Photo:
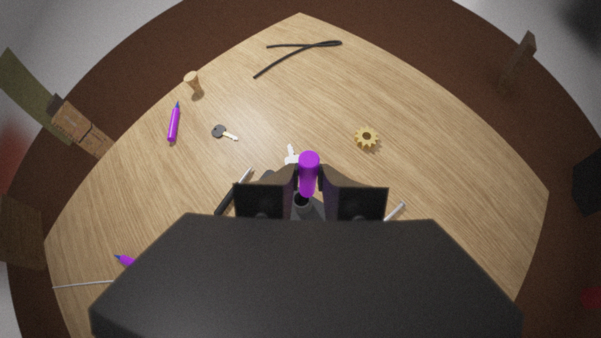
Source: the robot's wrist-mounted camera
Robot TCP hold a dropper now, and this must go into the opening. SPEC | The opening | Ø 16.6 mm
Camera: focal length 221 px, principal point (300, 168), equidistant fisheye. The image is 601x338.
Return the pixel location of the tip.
(306, 197)
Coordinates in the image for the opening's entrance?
(301, 198)
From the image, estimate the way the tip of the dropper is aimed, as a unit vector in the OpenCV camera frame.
[0.01, 0.40, 0.92]
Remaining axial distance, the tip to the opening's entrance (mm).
Hard to tell from this far: roughly 0 to 19 mm. A closer look would help.
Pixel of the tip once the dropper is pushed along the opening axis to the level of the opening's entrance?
(306, 198)
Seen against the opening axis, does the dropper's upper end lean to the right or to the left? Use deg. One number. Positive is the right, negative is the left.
+3
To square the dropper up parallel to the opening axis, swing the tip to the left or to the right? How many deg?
3° right
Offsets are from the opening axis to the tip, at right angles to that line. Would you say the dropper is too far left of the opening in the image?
No
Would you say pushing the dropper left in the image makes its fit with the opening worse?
No
